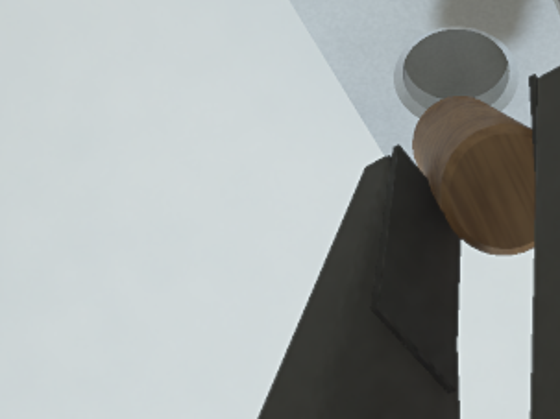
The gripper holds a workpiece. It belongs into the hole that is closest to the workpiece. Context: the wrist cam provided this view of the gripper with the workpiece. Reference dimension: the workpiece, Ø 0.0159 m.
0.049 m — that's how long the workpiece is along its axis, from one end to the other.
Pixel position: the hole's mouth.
(456, 78)
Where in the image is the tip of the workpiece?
(459, 142)
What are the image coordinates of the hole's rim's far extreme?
(456, 121)
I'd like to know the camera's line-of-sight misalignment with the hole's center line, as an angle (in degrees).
36
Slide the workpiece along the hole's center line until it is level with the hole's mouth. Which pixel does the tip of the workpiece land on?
(458, 90)
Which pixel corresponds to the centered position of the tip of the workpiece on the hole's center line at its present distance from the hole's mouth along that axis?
(456, 130)
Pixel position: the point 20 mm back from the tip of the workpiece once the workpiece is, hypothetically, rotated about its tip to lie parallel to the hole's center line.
(460, 228)
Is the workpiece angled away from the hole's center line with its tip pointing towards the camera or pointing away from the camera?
Away
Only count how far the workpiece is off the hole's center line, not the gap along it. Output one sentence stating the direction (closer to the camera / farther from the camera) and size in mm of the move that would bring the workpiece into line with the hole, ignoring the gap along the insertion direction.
Move it 3 mm closer to the camera.
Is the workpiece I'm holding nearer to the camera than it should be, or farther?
It's farther than it should be.
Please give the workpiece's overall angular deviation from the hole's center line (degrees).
34
